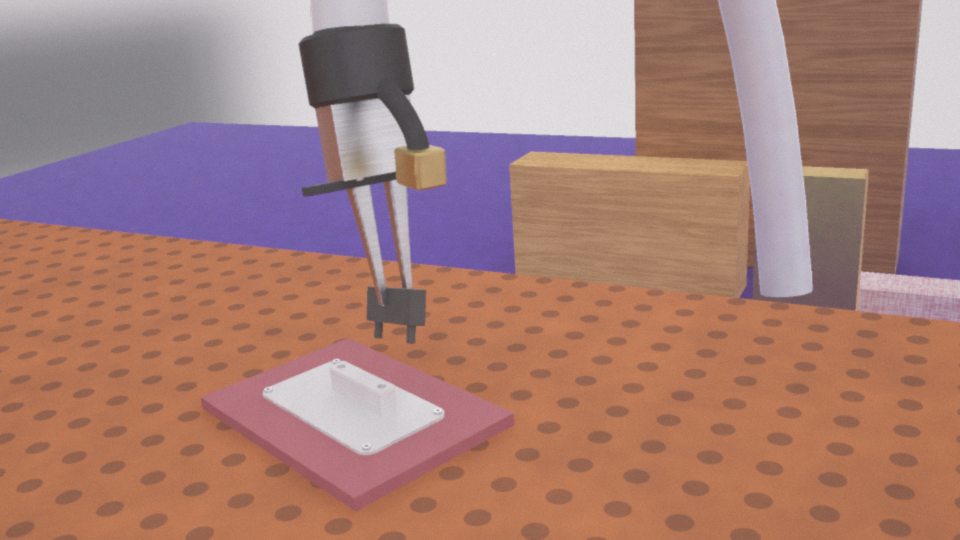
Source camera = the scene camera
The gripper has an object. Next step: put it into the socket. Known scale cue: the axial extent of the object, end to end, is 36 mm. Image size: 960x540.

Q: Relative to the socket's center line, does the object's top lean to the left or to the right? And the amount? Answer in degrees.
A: Right, 8.6°
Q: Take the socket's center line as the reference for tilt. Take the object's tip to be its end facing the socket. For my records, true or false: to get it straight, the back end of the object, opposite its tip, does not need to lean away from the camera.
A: True
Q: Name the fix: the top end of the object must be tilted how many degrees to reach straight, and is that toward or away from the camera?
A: 19.7 degrees toward the camera
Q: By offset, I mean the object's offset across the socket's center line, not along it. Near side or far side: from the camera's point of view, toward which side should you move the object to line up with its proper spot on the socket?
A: Near side
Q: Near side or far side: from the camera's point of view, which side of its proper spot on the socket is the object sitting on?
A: Far side
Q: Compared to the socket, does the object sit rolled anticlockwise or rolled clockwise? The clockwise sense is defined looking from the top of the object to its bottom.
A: Clockwise
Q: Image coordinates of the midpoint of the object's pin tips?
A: [394, 340]
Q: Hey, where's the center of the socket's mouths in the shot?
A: [361, 376]
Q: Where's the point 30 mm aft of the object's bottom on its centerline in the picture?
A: [395, 297]
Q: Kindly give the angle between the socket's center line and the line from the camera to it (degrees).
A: 64.0°
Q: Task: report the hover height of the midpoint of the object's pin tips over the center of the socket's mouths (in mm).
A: 16.6 mm
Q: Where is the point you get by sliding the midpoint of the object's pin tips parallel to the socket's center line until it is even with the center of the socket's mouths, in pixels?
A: [396, 362]
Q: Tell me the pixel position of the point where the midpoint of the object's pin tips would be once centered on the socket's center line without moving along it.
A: [358, 353]
